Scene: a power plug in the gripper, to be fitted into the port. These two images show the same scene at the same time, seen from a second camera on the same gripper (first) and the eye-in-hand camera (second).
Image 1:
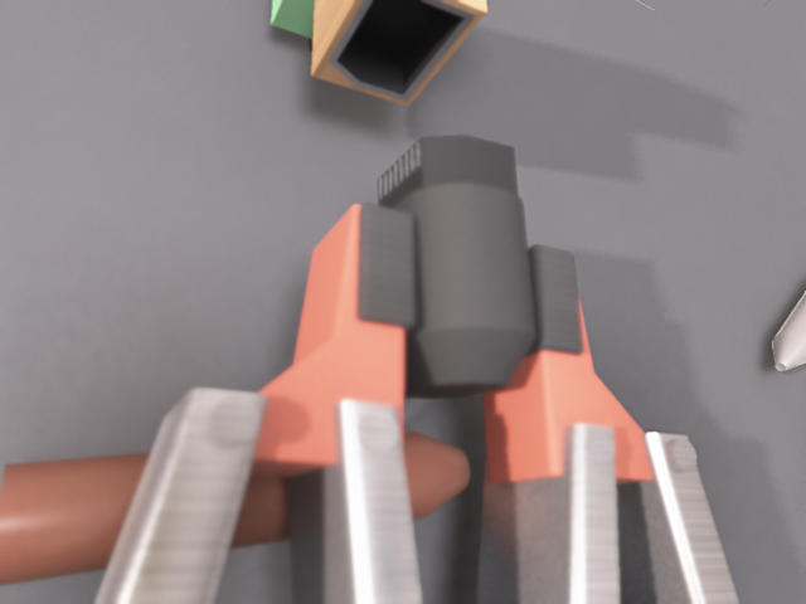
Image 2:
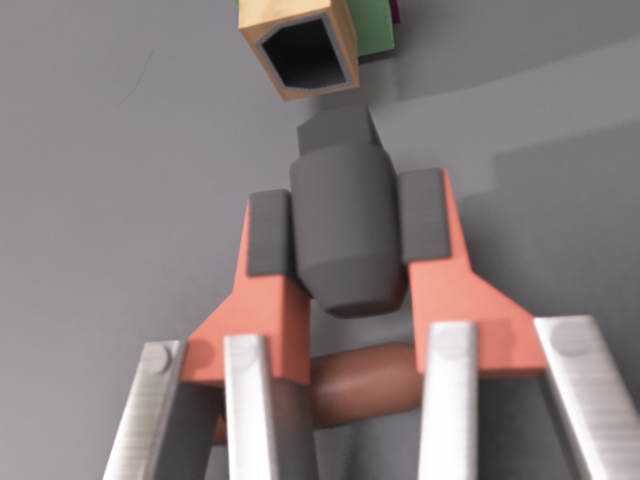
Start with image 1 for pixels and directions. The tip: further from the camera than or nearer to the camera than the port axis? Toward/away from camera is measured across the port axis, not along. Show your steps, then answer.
Image 1: tip at [437, 166], port at [393, 46]
Image 2: tip at [341, 135], port at [304, 59]
Let g be the gap along the axis, d the offset away from image 1's camera, and s the offset to the right in image 1
s ≈ 6.4 mm
In image 1 it looks 16.9 mm out along the axis: 0.75 g + 0.66 d - 0.03 s = 16.9
In image 2 it looks 6.8 mm across the axis (right is positive): 0.72 d + 0.69 s = 6.8
Solving: g = 19.9 mm, d = 3.3 mm
Answer: further
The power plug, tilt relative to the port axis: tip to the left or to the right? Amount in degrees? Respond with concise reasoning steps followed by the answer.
Tip at [437, 166]
30 mm back along its center line: [448, 364]
If it were straight, that would be at [444, 361]
The difference has a component of 4.4 px to the right
At about 7.34 px/mm, that's 4.4 / 7.34 = 0.6 mm
Its back end leans asin(0.6 / 30) = 1° that way, so its tip points to the left
Answer: 1 degree left
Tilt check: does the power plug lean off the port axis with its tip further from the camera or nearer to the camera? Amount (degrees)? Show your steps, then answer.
If it were straight, the power plug would be seen about 59° from end-on
It's seen about 63° from end-on
Its back end leans 63 - 59 = 4° further from the camera, so its tip points nearer to the camera
Answer: 4 degrees nearer
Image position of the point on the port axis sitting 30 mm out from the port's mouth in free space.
[394, 219]
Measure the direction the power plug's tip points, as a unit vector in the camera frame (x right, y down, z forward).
[-0.04, -0.96, 0.26]
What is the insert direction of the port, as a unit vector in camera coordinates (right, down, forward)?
[-0.02, -0.94, 0.34]
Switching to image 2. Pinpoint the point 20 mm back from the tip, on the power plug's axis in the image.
[353, 234]
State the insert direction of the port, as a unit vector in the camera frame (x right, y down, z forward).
[-0.03, -0.94, 0.35]
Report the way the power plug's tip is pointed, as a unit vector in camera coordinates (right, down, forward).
[-0.10, -0.95, 0.31]
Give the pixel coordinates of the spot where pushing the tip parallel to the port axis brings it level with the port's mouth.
[337, 52]
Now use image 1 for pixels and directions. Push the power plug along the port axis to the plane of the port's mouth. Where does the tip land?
[434, 60]
